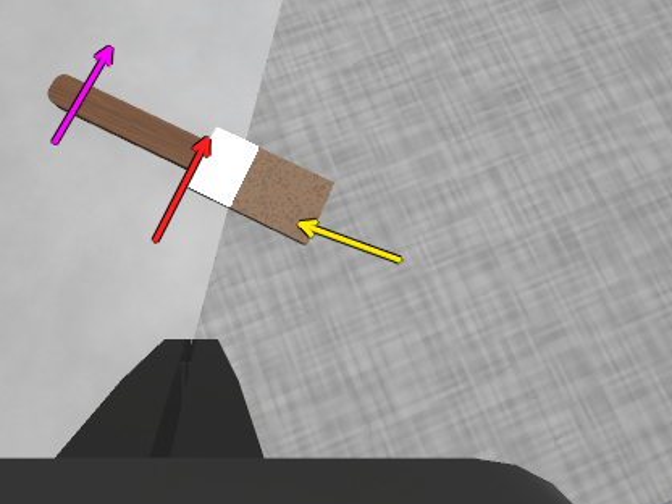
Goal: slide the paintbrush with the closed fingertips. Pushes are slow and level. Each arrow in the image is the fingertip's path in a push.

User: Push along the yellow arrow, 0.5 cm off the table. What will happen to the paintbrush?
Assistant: It slides along with almost no turn.
